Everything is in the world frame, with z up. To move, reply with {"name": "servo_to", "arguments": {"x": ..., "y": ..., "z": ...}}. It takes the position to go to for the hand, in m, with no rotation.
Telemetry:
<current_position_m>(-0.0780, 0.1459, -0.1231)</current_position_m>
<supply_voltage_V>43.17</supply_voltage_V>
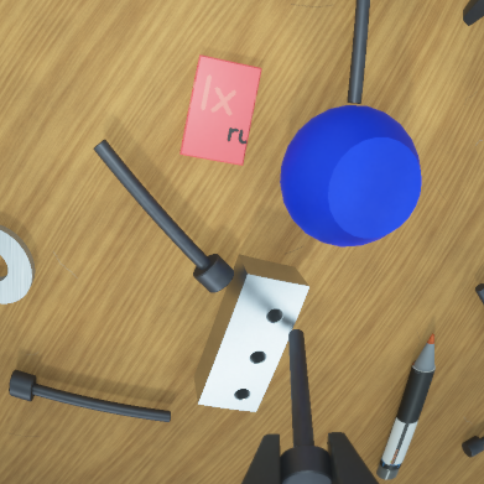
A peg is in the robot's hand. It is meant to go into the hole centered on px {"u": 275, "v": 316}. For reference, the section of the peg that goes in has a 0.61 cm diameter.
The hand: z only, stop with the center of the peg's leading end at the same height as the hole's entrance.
{"name": "servo_to", "arguments": {"x": -0.0780, "y": 0.1459, "z": -0.1275}}
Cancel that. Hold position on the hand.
{"name": "servo_to", "arguments": {"x": -0.0780, "y": 0.1459, "z": -0.1231}}
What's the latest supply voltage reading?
43.17 V
